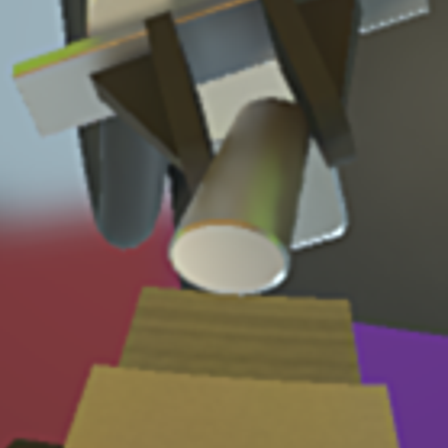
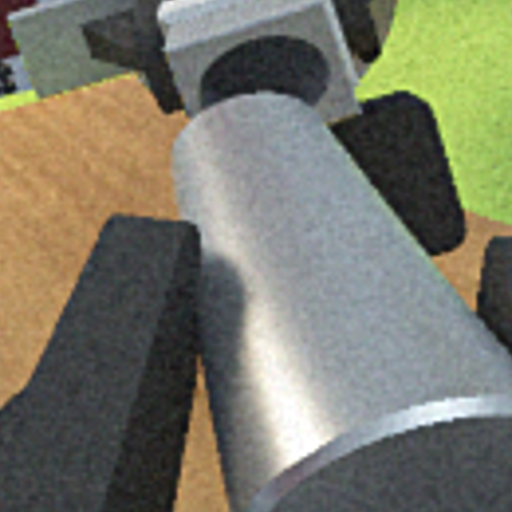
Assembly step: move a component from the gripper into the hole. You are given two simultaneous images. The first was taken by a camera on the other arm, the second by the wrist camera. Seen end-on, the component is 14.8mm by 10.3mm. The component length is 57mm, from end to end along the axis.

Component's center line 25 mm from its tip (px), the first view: (253, 184)
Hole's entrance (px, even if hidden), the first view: (241, 356)
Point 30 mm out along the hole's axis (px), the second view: (277, 173)
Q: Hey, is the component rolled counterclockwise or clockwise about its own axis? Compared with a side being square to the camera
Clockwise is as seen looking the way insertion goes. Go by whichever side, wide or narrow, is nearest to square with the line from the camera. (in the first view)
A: Clockwise
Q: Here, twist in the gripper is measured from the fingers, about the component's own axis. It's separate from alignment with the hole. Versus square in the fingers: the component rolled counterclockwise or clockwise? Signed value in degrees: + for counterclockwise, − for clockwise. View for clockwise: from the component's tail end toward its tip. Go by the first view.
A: +20
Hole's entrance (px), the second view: (264, 84)
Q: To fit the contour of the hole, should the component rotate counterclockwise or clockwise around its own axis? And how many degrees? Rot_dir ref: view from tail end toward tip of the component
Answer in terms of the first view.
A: 1° counterclockwise
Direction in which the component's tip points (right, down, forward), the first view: [-0.13, 0.22, -0.97]
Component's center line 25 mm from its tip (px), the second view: (288, 244)
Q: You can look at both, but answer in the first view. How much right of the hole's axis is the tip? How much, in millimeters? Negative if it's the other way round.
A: -2
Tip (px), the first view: (227, 259)
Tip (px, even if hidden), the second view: (246, 146)
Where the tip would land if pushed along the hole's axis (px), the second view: (242, 89)
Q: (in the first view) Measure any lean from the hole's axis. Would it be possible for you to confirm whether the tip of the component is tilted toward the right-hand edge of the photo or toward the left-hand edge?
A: It is tilted toward the left-hand edge.
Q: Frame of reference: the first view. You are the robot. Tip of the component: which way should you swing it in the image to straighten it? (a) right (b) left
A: a
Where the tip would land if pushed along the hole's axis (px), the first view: (215, 356)
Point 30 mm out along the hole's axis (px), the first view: (250, 227)
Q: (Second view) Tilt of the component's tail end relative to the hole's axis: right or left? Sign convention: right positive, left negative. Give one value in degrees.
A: +6
